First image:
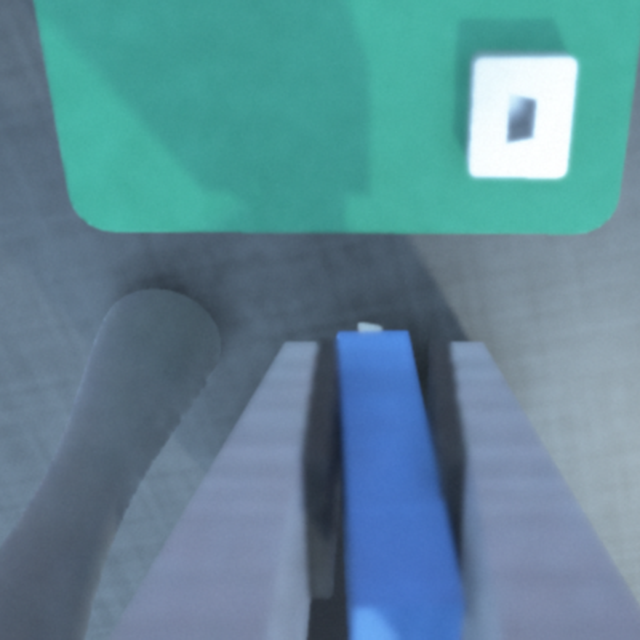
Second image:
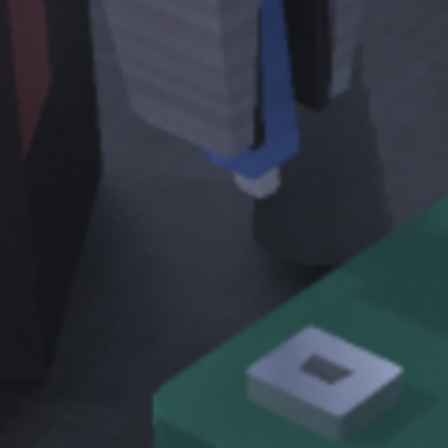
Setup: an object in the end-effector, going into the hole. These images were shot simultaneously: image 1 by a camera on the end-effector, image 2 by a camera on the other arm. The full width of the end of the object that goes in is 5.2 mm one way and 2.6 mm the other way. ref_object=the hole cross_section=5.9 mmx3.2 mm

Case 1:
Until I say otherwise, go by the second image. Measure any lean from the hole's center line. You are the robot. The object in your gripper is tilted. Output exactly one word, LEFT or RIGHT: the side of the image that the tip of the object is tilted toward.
RIGHT
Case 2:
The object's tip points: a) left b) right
b
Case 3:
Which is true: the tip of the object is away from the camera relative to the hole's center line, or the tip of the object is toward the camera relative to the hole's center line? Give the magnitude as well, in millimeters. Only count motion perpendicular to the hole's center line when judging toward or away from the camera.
away, 29 mm
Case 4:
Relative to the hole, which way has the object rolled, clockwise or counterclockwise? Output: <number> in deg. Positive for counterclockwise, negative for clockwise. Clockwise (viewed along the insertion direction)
-2.4
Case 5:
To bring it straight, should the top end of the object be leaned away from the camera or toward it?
Lean it 4.0 degrees away from the camera.
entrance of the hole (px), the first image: (521, 119)
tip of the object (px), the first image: (368, 336)
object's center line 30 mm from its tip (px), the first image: (394, 545)
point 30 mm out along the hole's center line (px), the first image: (584, 240)
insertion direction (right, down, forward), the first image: [0.01, -0.40, 0.92]
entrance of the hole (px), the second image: (324, 370)
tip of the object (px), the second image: (256, 189)
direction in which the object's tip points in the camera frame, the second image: [0.03, 0.83, 0.55]
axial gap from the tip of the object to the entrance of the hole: 5 mm
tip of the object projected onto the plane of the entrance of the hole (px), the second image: (258, 227)
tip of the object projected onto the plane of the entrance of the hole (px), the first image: (369, 313)
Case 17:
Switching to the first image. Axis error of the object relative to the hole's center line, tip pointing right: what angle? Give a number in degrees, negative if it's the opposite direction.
-5.6
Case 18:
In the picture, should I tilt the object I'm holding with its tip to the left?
No
